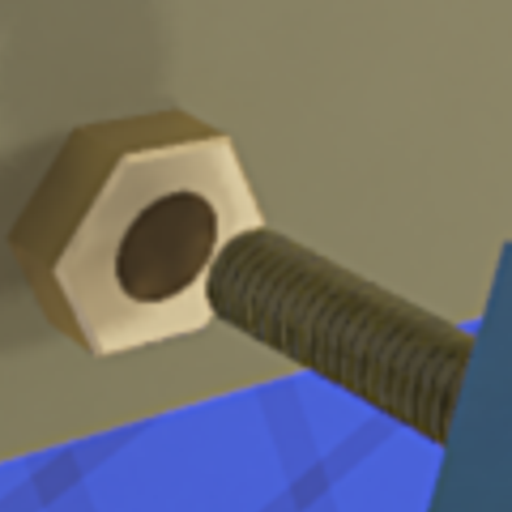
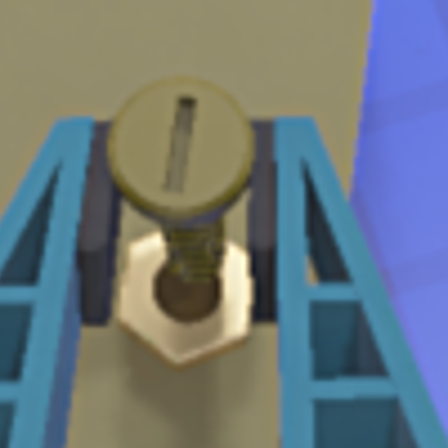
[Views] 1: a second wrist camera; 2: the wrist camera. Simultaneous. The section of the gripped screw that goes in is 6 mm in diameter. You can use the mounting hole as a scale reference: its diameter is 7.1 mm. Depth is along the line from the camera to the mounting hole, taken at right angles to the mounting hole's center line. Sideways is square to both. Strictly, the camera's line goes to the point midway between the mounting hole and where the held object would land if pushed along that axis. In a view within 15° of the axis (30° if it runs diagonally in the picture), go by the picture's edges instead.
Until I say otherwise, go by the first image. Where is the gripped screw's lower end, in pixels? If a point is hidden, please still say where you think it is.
(244, 272)

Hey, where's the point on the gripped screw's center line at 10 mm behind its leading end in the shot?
(342, 326)

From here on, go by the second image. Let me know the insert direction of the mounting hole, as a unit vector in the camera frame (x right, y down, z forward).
[-0.04, 0.29, 0.96]

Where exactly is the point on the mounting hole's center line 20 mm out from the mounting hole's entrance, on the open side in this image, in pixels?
(188, 242)

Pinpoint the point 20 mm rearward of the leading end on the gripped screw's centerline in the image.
(189, 203)

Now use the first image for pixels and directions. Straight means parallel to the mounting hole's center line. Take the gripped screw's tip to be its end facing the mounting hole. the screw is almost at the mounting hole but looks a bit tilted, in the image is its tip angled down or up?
its tip is angled down.

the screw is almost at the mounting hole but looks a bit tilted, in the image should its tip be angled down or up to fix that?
its tip should be angled up.

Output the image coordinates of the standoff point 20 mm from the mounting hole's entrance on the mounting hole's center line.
(364, 370)

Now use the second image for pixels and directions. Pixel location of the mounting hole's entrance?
(188, 287)

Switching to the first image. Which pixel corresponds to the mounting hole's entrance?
(167, 247)

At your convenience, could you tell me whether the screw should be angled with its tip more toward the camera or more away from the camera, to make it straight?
Toward

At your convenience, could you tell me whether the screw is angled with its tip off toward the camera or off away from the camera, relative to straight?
Away

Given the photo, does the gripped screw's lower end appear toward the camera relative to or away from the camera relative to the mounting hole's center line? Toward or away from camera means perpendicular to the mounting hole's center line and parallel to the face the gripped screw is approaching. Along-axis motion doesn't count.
Away

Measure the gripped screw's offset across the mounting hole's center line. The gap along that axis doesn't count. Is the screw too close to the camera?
No.

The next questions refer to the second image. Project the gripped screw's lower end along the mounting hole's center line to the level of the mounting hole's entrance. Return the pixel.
(196, 263)

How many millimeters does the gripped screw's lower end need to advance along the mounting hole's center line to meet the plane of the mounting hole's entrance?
4.7 mm

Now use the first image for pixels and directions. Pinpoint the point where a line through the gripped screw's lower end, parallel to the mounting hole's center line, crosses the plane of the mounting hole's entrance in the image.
(202, 246)

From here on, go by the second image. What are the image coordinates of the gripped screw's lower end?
(197, 253)
